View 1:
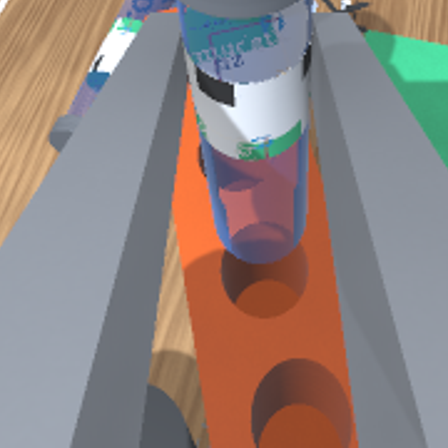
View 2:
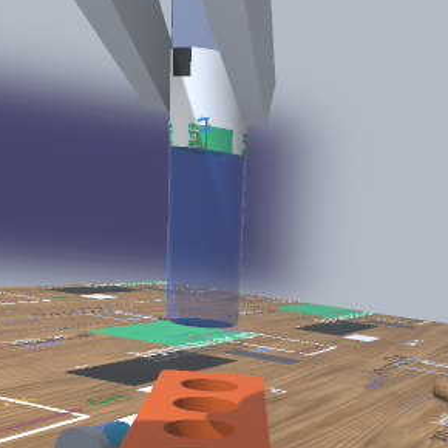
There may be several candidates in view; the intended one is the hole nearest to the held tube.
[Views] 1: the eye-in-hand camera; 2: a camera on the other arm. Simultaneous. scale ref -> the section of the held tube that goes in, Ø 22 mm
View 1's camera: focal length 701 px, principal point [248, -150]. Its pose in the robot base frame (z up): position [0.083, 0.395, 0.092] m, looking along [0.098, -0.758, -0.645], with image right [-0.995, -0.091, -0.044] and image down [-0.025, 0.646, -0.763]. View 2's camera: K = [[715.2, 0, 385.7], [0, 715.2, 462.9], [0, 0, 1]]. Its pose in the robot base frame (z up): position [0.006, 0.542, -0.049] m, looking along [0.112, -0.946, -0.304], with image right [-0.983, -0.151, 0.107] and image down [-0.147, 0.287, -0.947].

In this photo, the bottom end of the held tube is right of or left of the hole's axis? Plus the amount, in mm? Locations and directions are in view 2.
0 mm
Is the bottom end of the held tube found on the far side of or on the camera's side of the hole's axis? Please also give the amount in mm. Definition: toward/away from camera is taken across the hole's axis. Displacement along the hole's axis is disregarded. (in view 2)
1 mm to the camera's side
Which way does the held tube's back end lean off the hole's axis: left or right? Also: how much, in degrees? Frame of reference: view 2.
0 deg
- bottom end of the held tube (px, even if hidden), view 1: [260, 215]
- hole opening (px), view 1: [264, 267]
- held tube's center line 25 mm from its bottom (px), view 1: [256, 165]
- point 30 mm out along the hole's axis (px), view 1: [260, 220]
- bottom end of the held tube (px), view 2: [202, 323]
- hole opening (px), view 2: [200, 428]
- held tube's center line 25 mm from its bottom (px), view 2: [205, 240]
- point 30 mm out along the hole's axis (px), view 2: [202, 338]
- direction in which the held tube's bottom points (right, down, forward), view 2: [-0.11, 0.95, 0.30]
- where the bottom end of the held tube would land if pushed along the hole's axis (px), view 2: [199, 429]
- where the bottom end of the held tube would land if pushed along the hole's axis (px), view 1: [264, 270]
